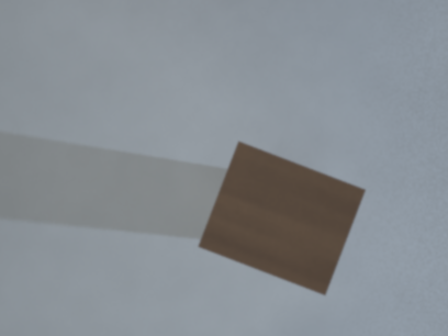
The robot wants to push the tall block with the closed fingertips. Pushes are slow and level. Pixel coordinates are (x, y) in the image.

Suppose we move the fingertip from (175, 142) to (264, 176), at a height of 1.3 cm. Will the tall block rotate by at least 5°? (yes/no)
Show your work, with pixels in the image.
In the image, it goes mostly right.
The center of mass is at (278, 213).
The push's line passes above the center of mass.
Pushing right, above the center of mass, turns it clockwise.
Answer: yes
